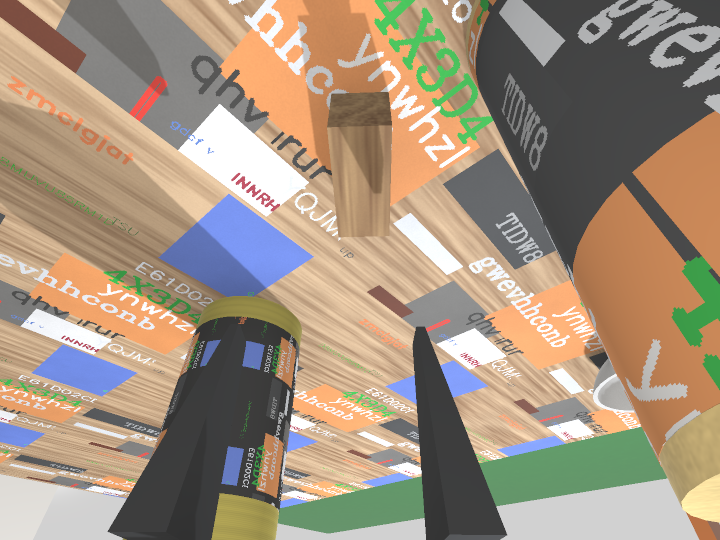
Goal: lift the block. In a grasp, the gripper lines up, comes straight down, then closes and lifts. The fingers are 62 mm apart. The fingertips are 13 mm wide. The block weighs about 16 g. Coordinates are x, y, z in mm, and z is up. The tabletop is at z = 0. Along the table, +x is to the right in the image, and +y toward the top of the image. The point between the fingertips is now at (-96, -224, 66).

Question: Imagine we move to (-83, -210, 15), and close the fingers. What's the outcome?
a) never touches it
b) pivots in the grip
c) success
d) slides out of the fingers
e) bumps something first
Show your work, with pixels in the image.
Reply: Open fingertips: (291, 211) and (437, 213)
Their height above the table: 15 mm
Way in: clear.
The fingers overlap it by 11 mm from their tips.
Width at the pads: 21 mm
Once gripped, the pads press on it head-on.
Weight: about 16 g
Center of mass: (362, 168), 21 mm horizontally from the middle of where it's gripped
The pads can hold that.
Answer: c

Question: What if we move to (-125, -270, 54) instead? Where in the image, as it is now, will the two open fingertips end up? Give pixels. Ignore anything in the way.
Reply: (208, 364) and (340, 366)

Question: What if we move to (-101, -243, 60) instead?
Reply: (245, 344) and (397, 346)

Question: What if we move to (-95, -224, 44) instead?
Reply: (256, 285) and (410, 287)

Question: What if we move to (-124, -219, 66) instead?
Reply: (160, 324) and (337, 326)

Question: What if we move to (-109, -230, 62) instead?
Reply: (213, 331) and (377, 333)

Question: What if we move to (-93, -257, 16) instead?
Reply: (283, 285) and (405, 286)

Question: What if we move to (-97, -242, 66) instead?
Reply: (249, 357) and (406, 359)

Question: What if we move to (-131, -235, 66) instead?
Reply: (158, 348) and (320, 350)
